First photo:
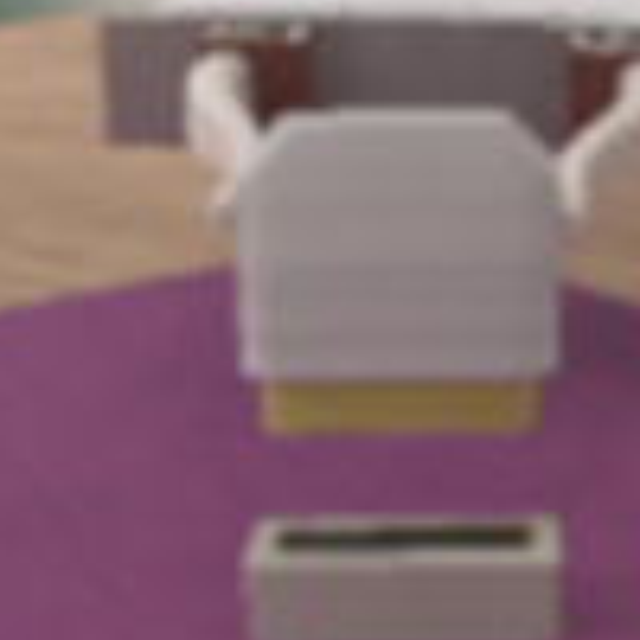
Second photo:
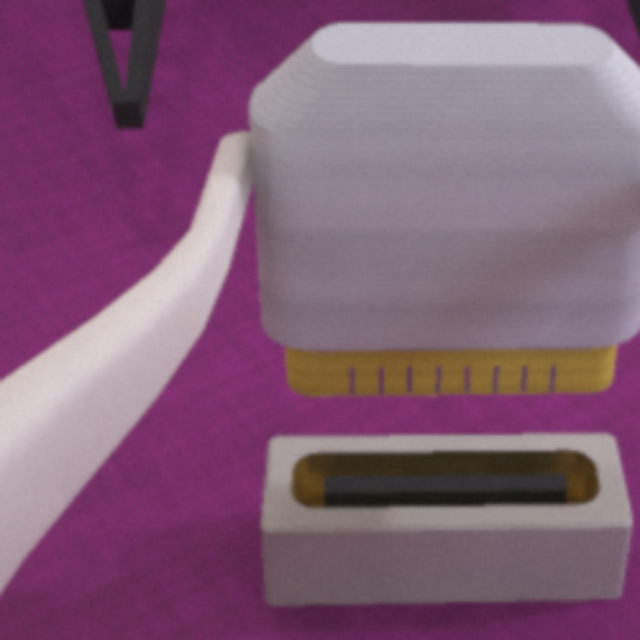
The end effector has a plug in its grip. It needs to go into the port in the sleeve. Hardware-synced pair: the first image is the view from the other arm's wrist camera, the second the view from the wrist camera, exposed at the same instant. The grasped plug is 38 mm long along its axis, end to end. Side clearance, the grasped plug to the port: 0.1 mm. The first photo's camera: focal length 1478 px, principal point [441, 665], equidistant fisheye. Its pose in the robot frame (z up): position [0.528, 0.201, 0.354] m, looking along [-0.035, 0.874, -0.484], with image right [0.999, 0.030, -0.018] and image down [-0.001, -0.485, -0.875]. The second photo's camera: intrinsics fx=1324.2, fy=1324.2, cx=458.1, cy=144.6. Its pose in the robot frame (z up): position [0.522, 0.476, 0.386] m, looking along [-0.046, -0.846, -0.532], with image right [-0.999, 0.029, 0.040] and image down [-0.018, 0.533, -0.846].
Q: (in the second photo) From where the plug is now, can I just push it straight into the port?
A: Yes. It's lined up and straight, so push it straight in.
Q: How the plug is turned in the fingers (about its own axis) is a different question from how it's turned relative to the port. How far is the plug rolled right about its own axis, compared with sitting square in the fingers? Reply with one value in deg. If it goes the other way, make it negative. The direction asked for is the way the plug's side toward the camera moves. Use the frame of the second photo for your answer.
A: 3
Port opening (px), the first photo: [404, 538]
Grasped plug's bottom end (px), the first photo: [401, 422]
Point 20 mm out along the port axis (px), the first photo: [399, 389]
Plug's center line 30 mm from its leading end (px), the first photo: [396, 182]
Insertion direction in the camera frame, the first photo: [0.02, 0.87, 0.48]
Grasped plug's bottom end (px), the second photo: [450, 370]
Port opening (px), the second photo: [446, 478]
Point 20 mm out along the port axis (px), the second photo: [452, 337]
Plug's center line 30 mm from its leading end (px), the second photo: [460, 119]
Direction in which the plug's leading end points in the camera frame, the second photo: [-0.03, 0.85, 0.53]
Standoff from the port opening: 15.6 mm
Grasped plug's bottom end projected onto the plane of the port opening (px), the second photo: [445, 478]
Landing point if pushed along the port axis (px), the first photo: [405, 538]
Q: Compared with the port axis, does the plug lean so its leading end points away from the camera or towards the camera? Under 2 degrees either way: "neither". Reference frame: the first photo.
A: neither
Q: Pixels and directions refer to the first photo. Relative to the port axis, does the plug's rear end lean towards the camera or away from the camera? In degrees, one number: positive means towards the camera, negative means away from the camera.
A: 0
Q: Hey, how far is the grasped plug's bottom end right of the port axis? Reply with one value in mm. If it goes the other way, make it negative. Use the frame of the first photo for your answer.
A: 0.1
